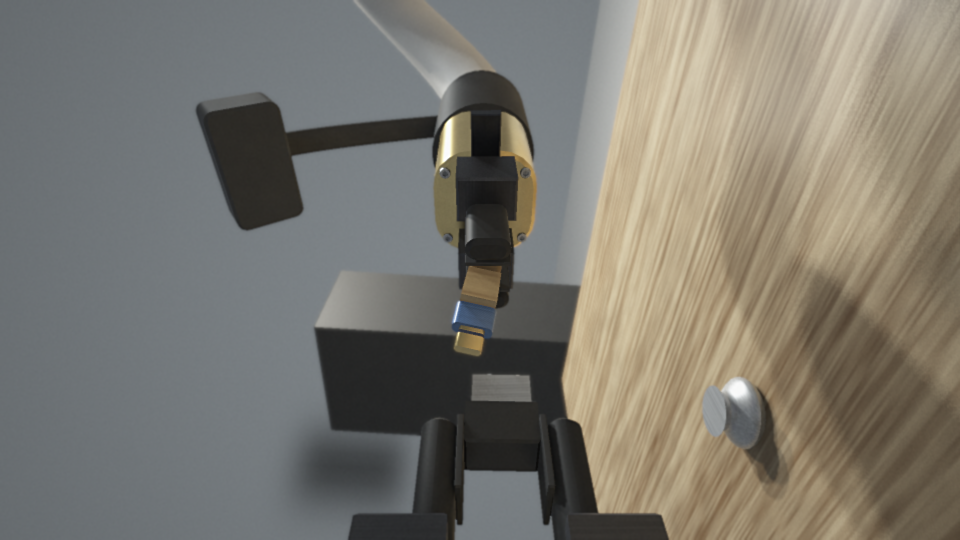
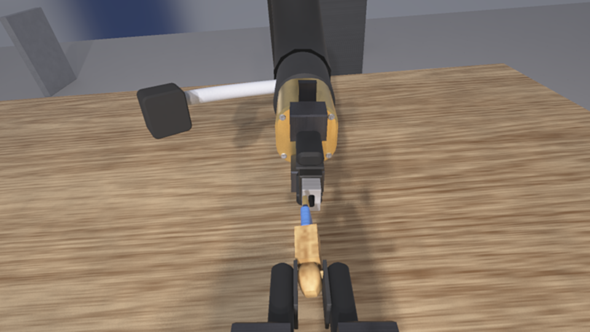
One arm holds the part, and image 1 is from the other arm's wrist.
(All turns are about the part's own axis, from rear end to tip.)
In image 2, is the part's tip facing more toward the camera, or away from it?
Away
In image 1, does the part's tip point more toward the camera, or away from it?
Toward
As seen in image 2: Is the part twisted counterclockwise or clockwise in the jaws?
Counterclockwise
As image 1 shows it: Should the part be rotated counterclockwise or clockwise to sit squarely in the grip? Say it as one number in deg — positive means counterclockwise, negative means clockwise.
10
